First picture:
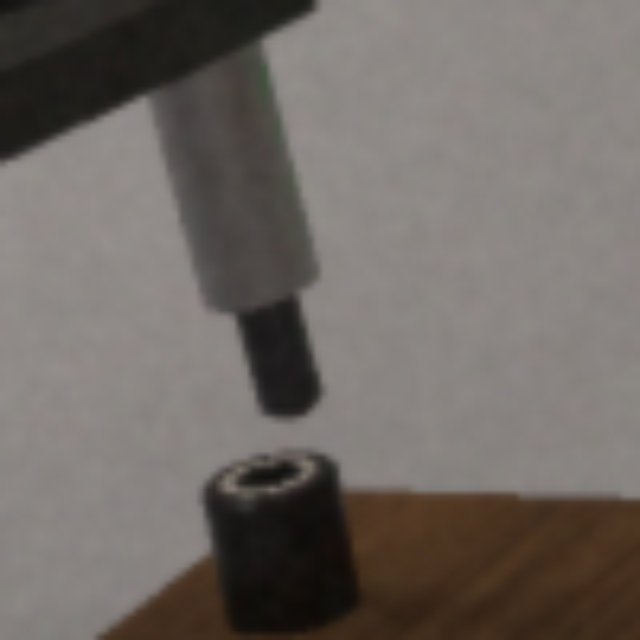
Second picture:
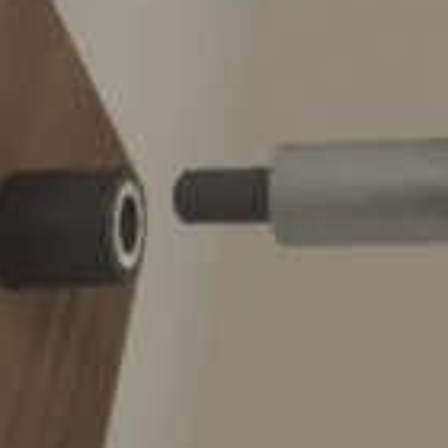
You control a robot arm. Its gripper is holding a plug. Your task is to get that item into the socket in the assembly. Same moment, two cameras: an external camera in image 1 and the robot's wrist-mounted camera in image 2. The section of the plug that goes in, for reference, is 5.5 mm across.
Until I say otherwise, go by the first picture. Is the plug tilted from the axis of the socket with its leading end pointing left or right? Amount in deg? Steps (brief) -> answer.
Leading end at (294, 410)
20 mm back along its center line: (233, 182)
If it were straight, that would be at (250, 176)
The difference has a component of 17.8 px left
At about 12.38 px/mm, that's 17.8 / 12.38 = 1.4 mm
Its tail end leans asin(1.4 / 20) = 4° that way, so its leading end points right
Answer: 4 degrees right
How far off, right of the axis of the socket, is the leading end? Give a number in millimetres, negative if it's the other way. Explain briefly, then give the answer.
Leading end at (294, 410), socket at (268, 476)
Gap along the axis ≈ 4.3 mm
Pushed straight in, it lands at (303, 459)
Its miss has a component of 36.9 px right
Scale that way ≈ 12.0 px/mm
Offset = 36.9 / 12.0 = 3.1 mm
Answer: 3.1
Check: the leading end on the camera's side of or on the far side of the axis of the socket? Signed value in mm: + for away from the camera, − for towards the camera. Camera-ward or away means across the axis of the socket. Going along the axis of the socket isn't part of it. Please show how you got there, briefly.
The first picture: leading end at (294, 410), socket at (268, 476)
The second picture: leading end at (179, 197), socket at (128, 224)
Let g be the gap along the axis, d the offset away from the first picture's camera, and s the offset to the right in the first picture
s ≈ 3.1 mm
In the first picture it looks 4.9 mm out along the axis: 0.94 g + 0.33 d = 4.9
In the second picture it looks -2.5 mm across the axis (down is positive): -1.0 d - 0.05 s = -2.5
Solving: g = 4.4 mm, d = 2.3 mm
Answer: 2.3
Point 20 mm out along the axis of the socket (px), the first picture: (224, 244)
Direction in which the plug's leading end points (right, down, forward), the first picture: [0.28, 0.81, 0.51]
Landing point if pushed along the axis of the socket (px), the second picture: (138, 199)
